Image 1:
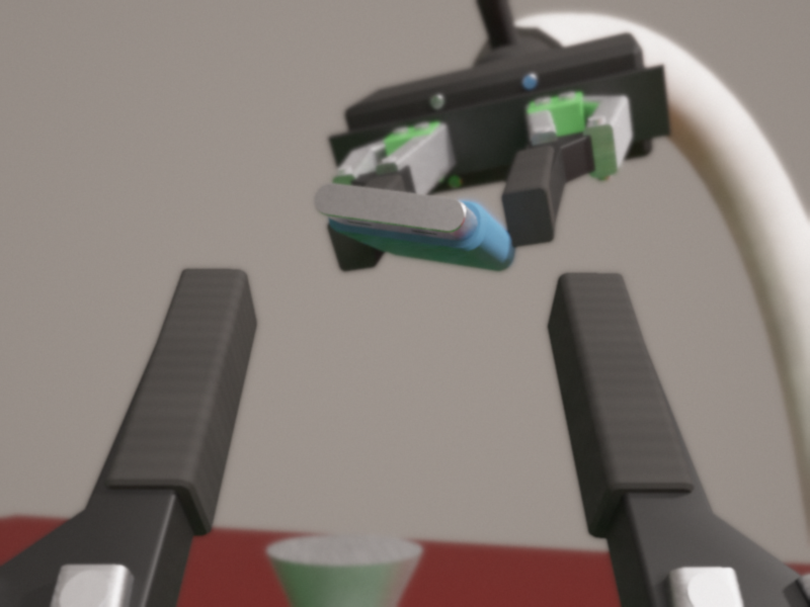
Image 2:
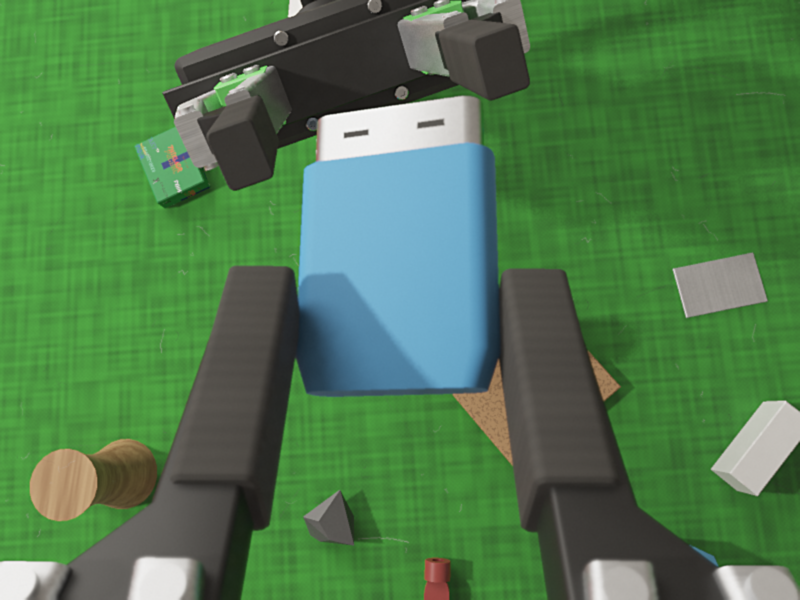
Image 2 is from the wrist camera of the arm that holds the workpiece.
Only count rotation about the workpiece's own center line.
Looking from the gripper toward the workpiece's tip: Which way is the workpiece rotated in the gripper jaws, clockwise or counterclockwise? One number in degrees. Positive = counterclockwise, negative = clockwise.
16
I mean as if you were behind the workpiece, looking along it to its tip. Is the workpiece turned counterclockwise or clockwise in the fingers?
counterclockwise
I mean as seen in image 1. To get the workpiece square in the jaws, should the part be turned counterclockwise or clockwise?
counterclockwise
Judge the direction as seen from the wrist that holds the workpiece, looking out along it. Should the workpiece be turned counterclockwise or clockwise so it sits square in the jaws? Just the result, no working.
clockwise
